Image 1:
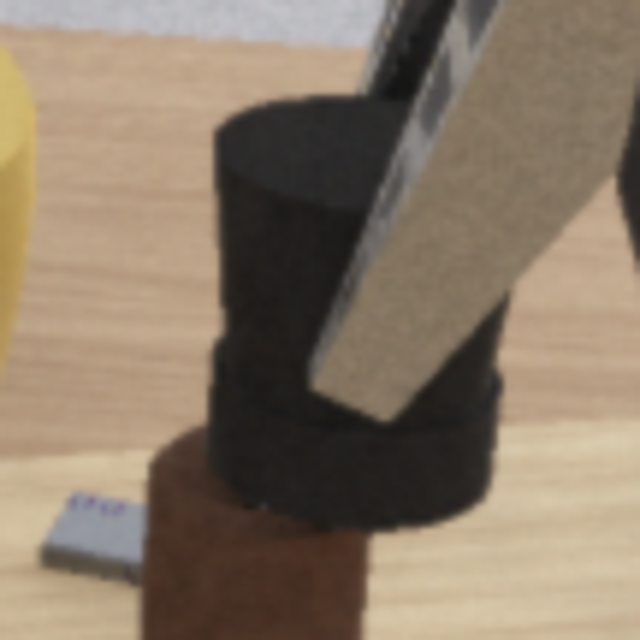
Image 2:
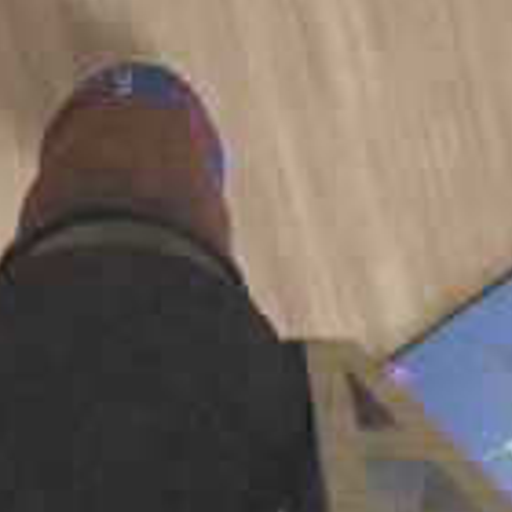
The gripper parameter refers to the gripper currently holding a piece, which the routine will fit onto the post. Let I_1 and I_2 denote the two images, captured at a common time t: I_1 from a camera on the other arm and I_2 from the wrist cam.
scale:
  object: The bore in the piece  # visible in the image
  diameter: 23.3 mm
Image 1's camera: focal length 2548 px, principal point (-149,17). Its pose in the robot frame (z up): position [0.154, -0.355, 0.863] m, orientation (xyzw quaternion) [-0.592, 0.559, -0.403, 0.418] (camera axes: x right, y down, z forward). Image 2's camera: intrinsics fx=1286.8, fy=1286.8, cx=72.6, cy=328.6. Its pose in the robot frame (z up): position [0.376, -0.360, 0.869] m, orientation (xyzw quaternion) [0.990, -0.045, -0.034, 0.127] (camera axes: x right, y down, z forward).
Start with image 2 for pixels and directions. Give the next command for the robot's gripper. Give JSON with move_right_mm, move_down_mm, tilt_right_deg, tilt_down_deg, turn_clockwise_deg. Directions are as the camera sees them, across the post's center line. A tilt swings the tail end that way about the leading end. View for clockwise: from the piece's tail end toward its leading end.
{"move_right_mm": 0.6, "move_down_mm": -7.9, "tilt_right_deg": -1, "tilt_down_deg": 0, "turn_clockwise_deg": 0}
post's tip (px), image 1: (261,463)
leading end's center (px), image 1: (347,461)
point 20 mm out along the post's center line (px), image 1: (274,271)
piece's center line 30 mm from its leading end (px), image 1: (373,165)
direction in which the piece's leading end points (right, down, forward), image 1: [-0.02, 0.95, 0.32]
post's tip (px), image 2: (123,243)
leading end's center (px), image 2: (116,324)
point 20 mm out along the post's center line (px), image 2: (119,289)
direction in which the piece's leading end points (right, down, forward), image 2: [0.05, -0.26, 0.96]
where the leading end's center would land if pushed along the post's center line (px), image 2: (116,321)
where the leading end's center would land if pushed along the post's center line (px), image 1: (346,473)
